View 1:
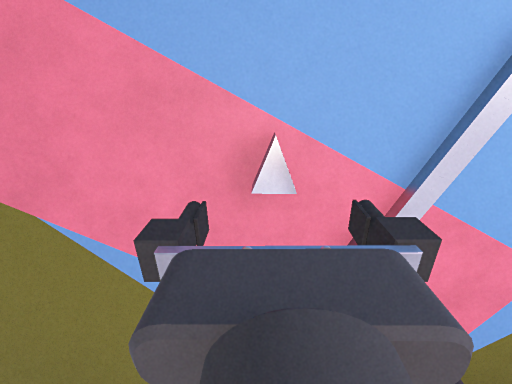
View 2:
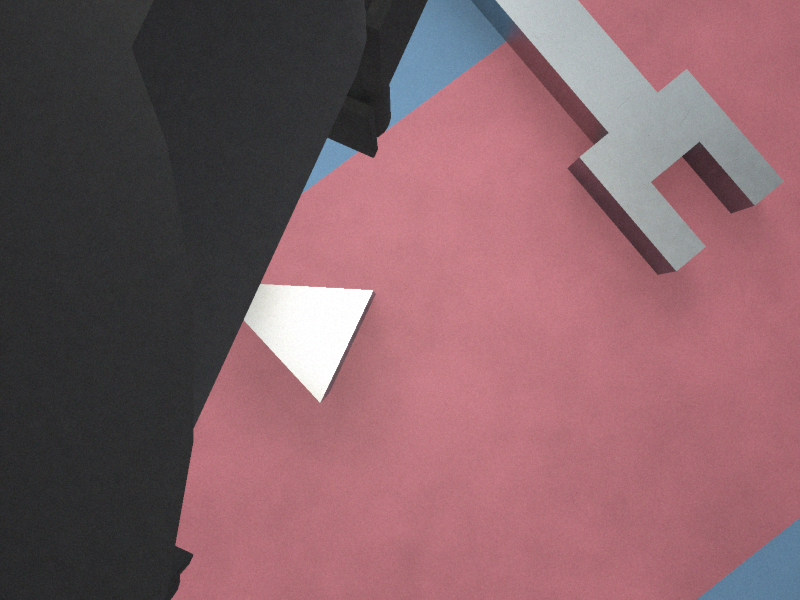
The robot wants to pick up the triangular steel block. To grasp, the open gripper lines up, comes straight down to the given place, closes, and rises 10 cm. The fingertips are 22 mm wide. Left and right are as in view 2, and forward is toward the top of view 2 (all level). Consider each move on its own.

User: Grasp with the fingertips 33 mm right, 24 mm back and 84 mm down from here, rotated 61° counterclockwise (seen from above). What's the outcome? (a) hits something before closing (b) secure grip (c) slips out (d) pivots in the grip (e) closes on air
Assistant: a

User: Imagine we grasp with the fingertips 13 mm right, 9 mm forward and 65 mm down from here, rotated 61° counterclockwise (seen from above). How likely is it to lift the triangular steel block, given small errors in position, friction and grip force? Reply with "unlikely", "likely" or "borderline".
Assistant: unlikely

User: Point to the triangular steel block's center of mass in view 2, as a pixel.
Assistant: (305, 324)

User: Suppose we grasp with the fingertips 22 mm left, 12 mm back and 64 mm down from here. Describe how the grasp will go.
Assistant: The fingers miss it, and close on air.

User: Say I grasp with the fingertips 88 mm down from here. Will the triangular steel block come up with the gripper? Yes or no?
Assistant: Yes

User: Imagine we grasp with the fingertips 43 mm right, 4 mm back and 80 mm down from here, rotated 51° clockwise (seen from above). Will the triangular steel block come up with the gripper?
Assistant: No.

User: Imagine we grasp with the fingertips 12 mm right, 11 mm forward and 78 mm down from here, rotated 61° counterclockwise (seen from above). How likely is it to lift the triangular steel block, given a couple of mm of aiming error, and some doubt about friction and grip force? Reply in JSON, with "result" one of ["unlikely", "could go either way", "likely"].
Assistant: {"result": "could go either way"}
